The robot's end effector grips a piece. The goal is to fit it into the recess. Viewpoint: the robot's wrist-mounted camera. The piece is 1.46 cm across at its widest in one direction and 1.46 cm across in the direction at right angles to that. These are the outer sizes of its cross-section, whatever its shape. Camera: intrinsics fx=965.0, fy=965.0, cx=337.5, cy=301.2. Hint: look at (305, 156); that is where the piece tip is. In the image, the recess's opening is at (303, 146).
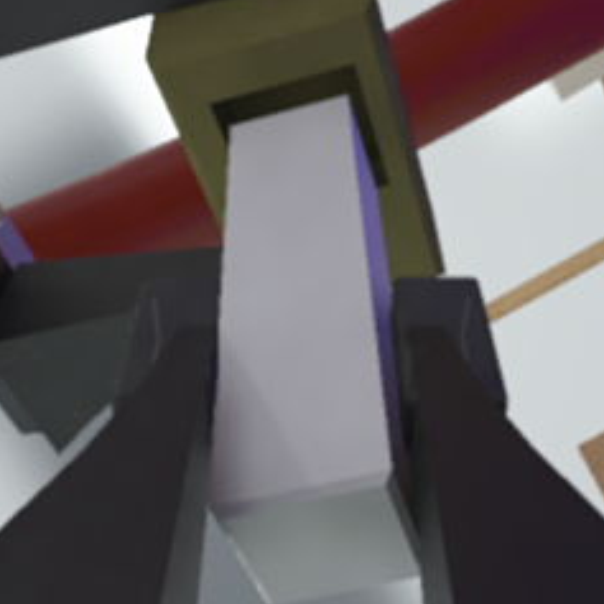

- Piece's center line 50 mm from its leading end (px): (321, 472)
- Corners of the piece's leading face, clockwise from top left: (239, 127), (342, 98), (369, 185), (272, 210)
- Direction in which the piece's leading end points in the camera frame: [-0.05, -0.66, 0.75]
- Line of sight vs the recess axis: 32.5°
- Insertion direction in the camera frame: [-0.05, -0.66, 0.75]
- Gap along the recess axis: 0.8 mm
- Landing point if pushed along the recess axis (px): (305, 153)
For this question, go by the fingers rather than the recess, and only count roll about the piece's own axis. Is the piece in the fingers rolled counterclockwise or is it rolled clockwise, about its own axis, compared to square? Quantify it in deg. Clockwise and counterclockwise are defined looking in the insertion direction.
Counterclockwise, 16.0°
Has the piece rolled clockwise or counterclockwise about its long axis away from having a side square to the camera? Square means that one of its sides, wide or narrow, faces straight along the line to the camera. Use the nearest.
Counterclockwise
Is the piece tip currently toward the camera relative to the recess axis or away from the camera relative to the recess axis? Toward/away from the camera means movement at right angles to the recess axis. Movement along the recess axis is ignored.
Away
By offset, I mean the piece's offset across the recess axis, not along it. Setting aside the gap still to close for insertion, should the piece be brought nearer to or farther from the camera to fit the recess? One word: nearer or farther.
nearer
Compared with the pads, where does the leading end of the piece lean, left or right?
Left
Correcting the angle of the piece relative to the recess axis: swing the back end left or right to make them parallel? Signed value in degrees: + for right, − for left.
0.0
